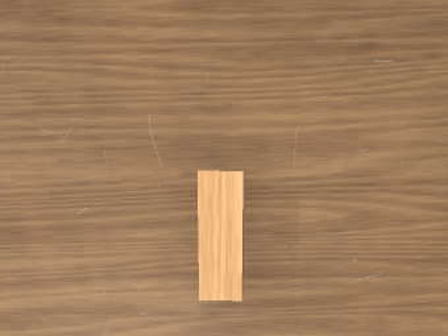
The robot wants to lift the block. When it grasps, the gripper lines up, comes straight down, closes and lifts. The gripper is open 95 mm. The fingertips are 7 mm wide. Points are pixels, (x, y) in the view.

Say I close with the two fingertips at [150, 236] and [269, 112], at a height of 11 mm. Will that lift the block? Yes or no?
No
